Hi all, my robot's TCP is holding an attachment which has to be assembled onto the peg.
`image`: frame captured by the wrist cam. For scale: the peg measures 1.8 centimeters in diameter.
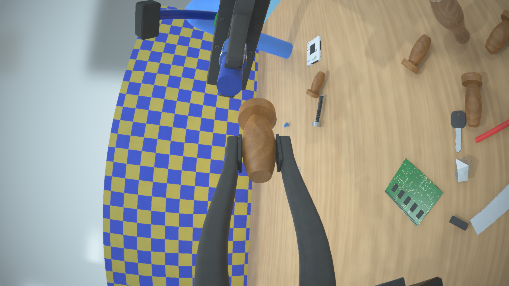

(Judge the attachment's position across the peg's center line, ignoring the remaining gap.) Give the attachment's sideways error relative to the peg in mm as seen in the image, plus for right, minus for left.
+21 mm
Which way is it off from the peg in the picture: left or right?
Right
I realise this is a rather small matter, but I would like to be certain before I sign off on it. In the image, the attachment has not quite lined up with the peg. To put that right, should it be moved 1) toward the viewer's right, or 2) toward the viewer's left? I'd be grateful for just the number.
2
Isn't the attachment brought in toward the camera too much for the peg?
No
